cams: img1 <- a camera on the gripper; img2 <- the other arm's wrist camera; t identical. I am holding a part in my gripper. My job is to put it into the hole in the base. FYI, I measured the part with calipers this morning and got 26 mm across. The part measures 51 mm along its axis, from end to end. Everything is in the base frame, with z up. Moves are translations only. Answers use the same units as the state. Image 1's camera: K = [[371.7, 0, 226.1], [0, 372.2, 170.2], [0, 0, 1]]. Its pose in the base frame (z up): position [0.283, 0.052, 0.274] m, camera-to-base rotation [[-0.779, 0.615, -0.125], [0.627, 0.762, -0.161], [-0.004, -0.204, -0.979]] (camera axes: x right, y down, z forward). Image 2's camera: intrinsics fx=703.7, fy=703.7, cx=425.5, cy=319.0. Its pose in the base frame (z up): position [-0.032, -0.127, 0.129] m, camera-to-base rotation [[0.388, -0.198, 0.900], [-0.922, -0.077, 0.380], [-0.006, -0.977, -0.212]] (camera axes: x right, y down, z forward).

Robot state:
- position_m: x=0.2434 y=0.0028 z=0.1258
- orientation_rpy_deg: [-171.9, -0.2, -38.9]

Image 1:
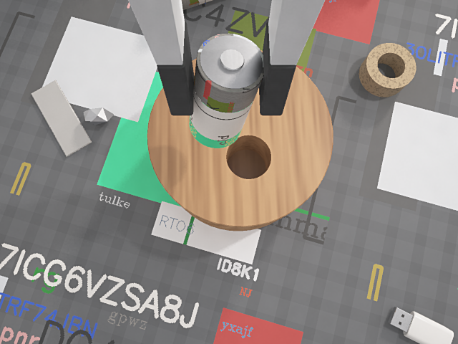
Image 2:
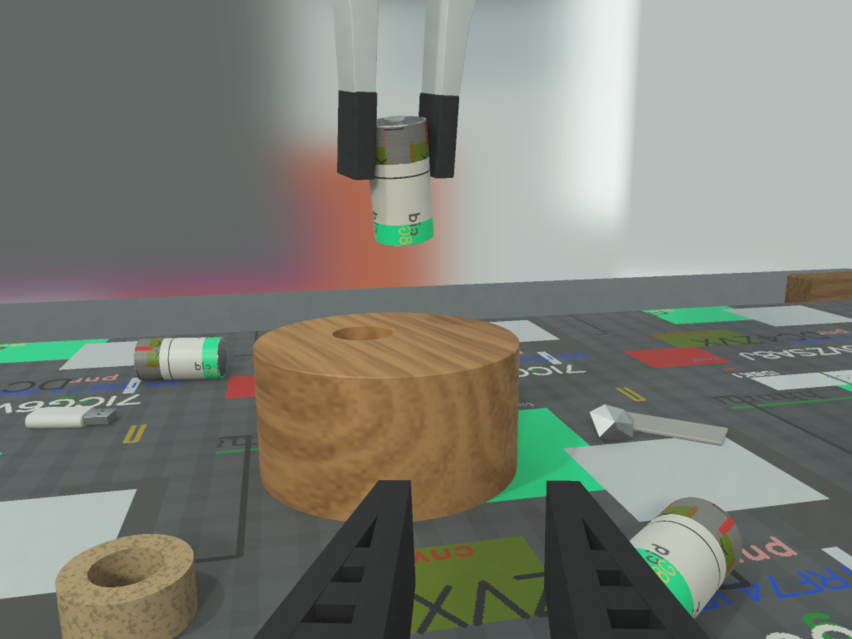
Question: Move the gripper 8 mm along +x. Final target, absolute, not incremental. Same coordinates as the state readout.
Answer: x=0.2514 y=0.0028 z=0.1258
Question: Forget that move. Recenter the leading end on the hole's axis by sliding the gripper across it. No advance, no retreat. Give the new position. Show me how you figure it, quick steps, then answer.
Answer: Now at x=0.2434 y=0.0028 z=0.1258
Move by x=-0.0108 y=0.0163 z=0.0000
x: 0.2434 - 0.0108 = 0.2326
y: 0.0028 + 0.0163 = 0.0191
z: 0.1258 + 0.0000 = 0.1258
Final answer: x=0.2326 y=0.0191 z=0.1258
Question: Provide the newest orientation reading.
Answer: [-171.9, -0.2, -38.9]
